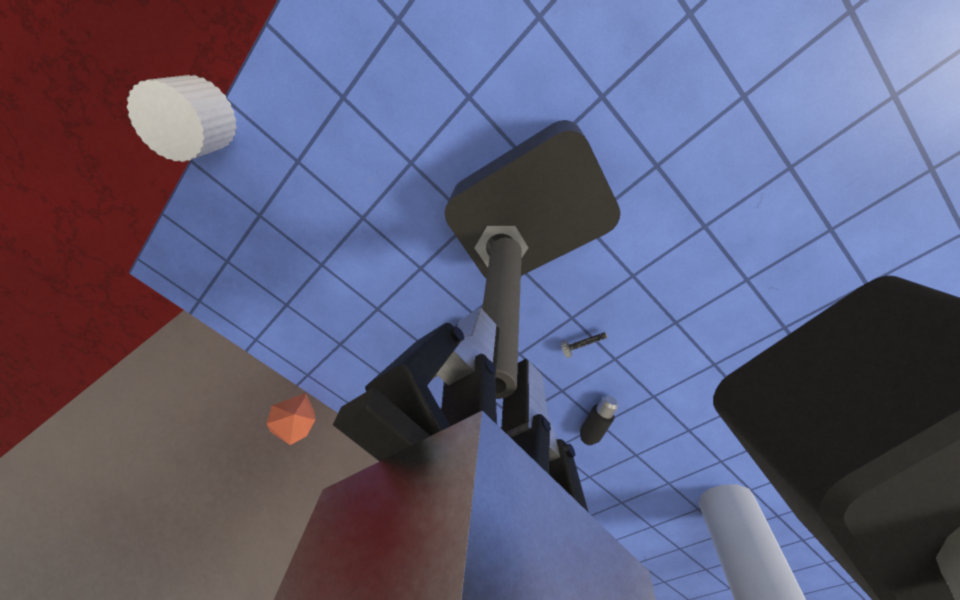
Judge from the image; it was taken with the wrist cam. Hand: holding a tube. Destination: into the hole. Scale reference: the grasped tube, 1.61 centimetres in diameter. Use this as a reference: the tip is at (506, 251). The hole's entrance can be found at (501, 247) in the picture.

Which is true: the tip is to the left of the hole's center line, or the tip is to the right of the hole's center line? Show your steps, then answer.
Tip at (506, 251), hole at (501, 247)
Gap along the axis ≈ 6.0 mm
Pushed straight in, it lands at (506, 246)
Its miss has a component of 5.1 px to the right
Scale that way ≈ 1.89 px/mm
Offset = 5.1 / 1.89 = 2.7 mm
Answer: right

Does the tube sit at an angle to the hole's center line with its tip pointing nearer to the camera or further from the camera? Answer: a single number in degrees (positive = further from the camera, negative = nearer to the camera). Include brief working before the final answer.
Tip at (506, 251)
50 mm back along its center line: (500, 313)
If it were straight, that would be at (501, 302)
The difference has a component of 11.6 px further from the camera
At about 1.98 px/mm, that's 11.6 / 1.98 = 5.9 mm
Its tail end leans asin(5.9 / 50) = 7° that way, so its tip points nearer to the camera
Answer: -7

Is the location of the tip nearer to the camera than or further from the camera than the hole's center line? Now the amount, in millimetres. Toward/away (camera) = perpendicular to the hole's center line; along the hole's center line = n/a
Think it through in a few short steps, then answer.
Tip at (506, 251), hole at (501, 247)
Gap along the axis ≈ 6.0 mm
Pushed straight in, it lands at (506, 246)
Its miss has a component of 2.0 px nearer to the camera
Scale that way ≈ 1.72 px/mm
Offset = 2.0 / 1.72 = 1.2 mm
Answer: 1.2 mm nearer
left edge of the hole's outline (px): (485, 246)
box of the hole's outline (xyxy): [485, 233, 516, 261]
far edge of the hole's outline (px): (499, 261)
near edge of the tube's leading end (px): (507, 237)
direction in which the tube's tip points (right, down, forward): [0.11, -0.63, 0.77]
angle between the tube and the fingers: 7 deg
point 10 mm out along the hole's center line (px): (500, 256)
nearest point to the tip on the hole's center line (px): (500, 252)
